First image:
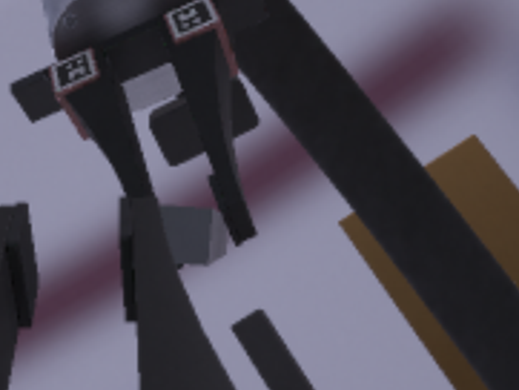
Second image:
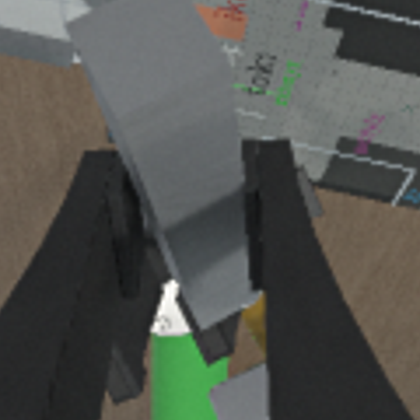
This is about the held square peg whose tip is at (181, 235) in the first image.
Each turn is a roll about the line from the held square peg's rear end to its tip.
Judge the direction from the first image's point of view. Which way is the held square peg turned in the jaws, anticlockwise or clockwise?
Clockwise
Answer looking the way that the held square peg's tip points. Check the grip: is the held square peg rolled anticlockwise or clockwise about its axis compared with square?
Anticlockwise
